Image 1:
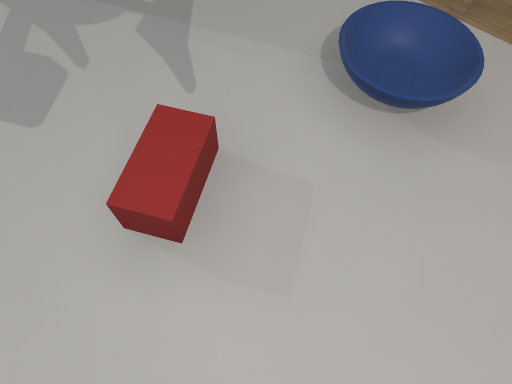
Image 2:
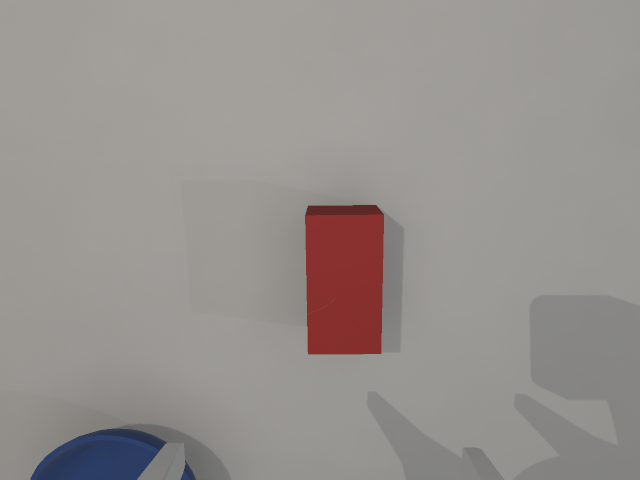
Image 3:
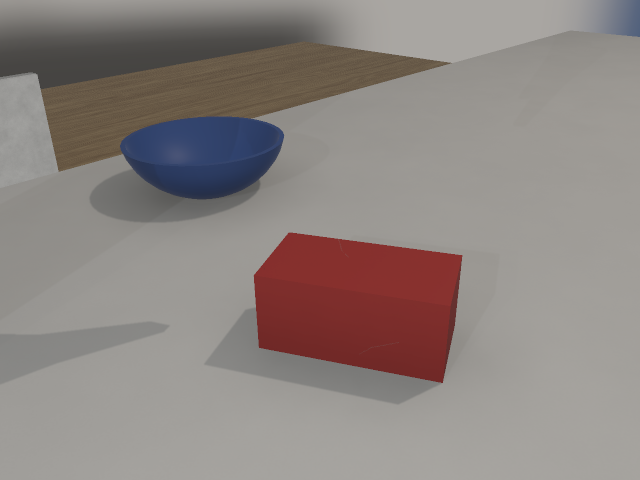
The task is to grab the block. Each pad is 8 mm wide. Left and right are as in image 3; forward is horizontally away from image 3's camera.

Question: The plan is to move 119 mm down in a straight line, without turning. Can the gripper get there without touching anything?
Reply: Yes.
